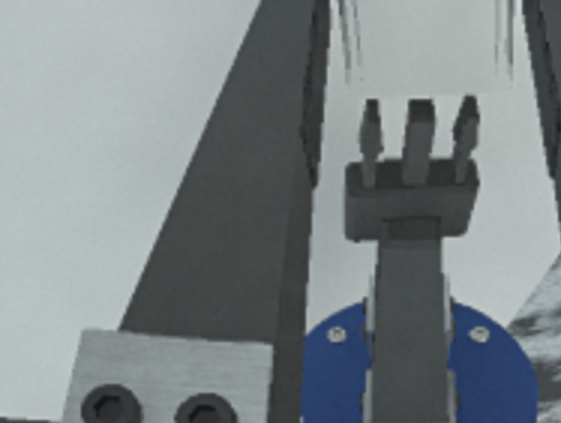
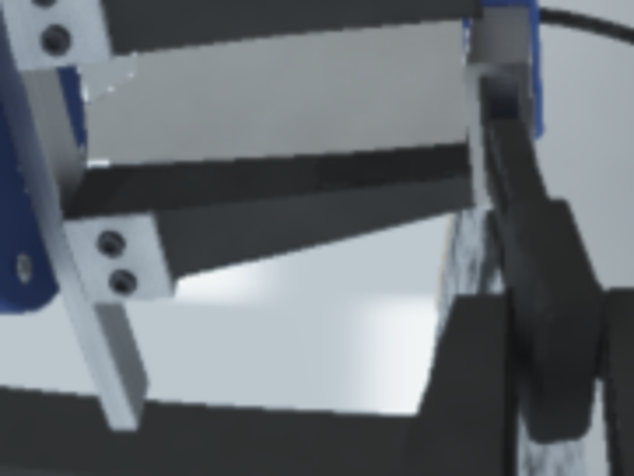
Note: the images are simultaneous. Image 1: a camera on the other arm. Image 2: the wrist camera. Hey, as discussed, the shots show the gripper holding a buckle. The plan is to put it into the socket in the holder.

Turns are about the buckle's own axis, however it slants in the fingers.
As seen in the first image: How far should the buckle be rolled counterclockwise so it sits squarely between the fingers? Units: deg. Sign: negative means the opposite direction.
-6
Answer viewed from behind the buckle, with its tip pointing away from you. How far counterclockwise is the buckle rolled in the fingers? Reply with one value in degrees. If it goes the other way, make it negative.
-6
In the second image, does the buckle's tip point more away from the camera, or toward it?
away
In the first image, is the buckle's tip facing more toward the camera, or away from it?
toward
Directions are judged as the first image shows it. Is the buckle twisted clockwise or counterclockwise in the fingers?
counterclockwise
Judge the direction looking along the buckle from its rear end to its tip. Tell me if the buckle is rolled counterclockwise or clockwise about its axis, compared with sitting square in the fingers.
clockwise
